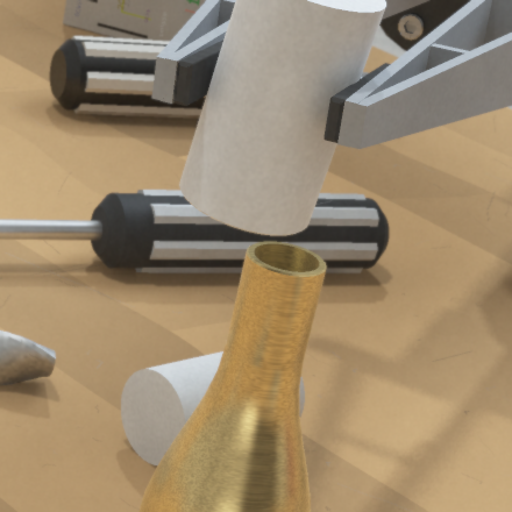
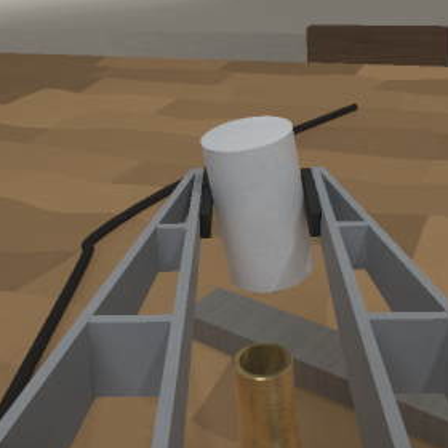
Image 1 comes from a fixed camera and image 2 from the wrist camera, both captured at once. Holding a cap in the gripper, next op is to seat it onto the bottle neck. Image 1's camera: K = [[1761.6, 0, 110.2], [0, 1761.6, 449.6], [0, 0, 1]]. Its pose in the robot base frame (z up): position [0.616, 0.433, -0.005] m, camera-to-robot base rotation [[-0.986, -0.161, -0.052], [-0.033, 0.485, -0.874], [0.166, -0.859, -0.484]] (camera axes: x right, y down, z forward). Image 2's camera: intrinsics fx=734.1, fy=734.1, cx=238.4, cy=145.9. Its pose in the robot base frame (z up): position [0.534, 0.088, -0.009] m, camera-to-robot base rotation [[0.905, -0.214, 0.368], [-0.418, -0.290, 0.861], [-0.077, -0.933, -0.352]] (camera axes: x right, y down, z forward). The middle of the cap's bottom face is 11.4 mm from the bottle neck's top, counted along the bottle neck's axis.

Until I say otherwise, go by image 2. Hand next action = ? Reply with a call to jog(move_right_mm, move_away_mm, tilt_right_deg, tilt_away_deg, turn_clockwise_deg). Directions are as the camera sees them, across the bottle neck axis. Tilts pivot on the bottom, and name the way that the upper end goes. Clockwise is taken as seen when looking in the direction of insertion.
jog(-3.2, -14.8, 6, 0, 0)
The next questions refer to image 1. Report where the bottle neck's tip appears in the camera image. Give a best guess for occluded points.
[286, 257]
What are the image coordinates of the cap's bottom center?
[243, 204]
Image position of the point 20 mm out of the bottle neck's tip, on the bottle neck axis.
[317, 125]
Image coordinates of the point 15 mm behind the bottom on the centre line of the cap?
[278, 100]
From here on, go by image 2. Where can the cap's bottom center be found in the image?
[272, 269]
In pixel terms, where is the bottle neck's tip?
[263, 359]
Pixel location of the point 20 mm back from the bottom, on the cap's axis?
[255, 183]
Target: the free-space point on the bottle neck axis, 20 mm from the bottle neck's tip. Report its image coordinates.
[256, 270]
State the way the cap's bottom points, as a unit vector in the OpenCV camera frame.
[0.18, 0.92, 0.35]
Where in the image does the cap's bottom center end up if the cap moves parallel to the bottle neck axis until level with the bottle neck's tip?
[275, 315]
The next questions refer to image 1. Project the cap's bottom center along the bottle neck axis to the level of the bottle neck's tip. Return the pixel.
[226, 281]
